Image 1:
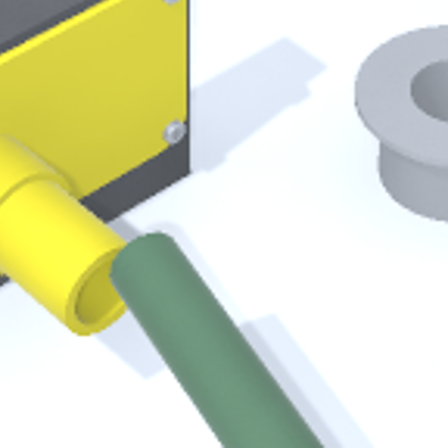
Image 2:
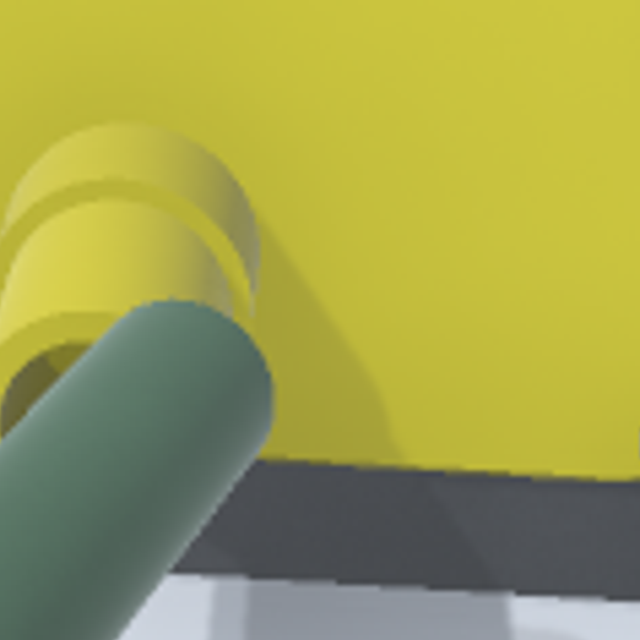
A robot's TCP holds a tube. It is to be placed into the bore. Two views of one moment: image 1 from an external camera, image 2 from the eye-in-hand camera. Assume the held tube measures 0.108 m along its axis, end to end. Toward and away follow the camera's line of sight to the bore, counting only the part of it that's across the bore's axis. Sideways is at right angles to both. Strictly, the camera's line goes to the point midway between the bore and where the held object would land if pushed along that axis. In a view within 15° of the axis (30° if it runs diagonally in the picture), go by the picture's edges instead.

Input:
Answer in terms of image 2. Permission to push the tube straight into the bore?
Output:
No. Tilt the tube's back end 14° to the right, pivoting on its tip. Move the tube 7 mm to the left and 7 mm further from the camera. Then guide it straight in.
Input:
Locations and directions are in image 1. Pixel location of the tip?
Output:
(144, 263)
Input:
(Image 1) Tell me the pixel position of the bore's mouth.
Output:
(105, 291)
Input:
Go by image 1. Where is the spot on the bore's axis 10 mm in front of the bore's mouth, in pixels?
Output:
(134, 316)
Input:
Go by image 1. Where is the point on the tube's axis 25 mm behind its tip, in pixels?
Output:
(195, 337)
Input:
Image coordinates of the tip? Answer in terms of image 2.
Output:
(183, 392)
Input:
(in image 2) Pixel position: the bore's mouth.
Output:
(92, 431)
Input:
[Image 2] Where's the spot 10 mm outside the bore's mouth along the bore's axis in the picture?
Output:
(81, 479)
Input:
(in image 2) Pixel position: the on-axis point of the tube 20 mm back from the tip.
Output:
(107, 481)
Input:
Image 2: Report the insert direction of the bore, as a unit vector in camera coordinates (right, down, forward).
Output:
[0.02, -0.55, 0.84]
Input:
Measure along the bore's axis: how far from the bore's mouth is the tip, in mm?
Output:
3 mm
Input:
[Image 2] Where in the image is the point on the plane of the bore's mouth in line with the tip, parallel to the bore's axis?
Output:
(186, 377)
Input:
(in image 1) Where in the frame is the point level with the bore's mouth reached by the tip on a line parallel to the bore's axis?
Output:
(133, 254)
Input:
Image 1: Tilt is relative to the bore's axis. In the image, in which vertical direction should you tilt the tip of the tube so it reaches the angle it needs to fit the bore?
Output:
Down
